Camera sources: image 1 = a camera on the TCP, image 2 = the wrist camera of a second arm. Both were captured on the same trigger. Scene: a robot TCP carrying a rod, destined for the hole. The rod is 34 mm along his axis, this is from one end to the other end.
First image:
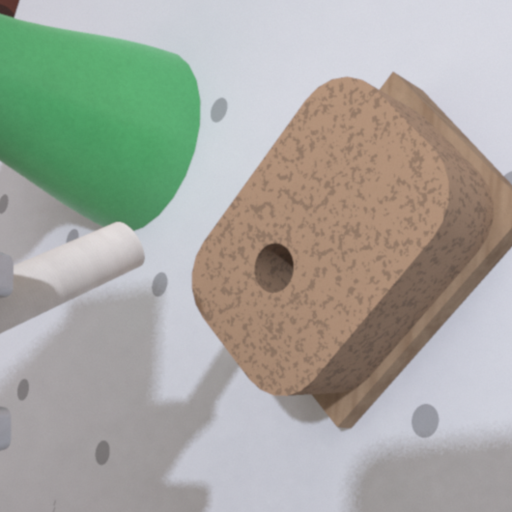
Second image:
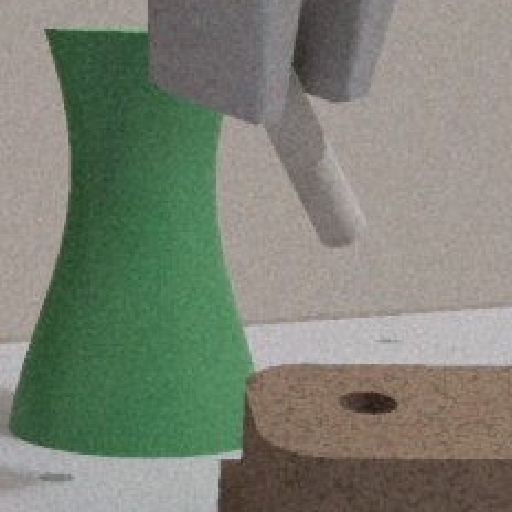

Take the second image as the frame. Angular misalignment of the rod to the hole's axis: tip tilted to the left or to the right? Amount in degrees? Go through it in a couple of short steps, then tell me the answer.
Tip at (343, 231)
10 mm back along its center line: (310, 163)
If it were straight, that would be at (349, 145)
The difference has a component of 37.8 px to the left
At about 9.05 px/mm, that's 37.8 / 9.05 = 4.2 mm
Its rear end leans asin(4.2 / 10) = 25° that way, so its tip points to the right
Answer: 25° right
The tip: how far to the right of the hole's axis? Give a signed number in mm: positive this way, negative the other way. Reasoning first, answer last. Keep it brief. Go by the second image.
Tip at (343, 231), hole at (368, 402)
Gap along the axis ≈ 19.0 mm
Pushed straight in, it lands at (332, 386)
Its miss has a component of 37.6 px to the left
Scale that way ≈ 8.7 px/mm
Offset = 37.6 / 8.7 = 4.3 mm
Answer: -4.3
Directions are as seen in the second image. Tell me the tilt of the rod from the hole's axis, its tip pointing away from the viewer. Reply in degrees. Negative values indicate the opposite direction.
19
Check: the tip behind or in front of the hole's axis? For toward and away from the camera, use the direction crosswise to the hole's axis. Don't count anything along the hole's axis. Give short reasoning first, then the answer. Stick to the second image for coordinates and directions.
The second image: tip at (343, 231), hole at (368, 402)
The first image: tip at (127, 244), hole at (273, 268)
Let g be the gap along the axis, d the offset away from the second image's camera, and s the offset to the right in the second image
s ≈ -4.3 mm
In the second image it looks 19.1 mm out along the axis: 0.93 g + 0.38 d = 19.1
In the first image it looks 0.1 mm across the axis (down is positive): -0.72 d - 0.7 s = 0.1
Solving: g = 18.9 mm, d = 4.0 mm
Answer: behind
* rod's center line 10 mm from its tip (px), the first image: (50, 279)
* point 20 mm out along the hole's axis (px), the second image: (382, 236)
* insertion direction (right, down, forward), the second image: [-0.03, 0.93, 0.36]
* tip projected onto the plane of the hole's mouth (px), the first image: (240, 263)
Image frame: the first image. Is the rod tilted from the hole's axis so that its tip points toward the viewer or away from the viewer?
toward
